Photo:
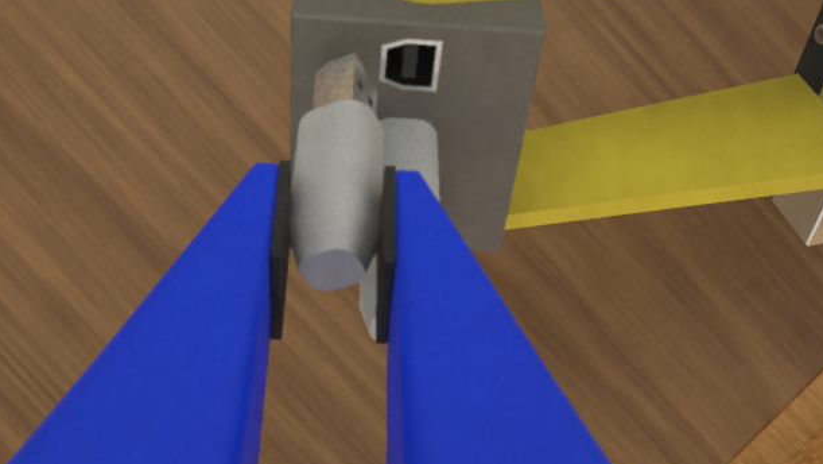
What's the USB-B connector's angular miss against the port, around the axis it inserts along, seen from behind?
29 degrees counterclockwise
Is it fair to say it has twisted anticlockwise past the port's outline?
Yes
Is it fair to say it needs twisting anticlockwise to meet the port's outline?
No
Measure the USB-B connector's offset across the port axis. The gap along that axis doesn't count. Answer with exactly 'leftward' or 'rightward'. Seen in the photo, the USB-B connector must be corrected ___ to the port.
rightward
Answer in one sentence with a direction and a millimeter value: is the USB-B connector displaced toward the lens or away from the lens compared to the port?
It is displaced 0.7 mm toward the lens.
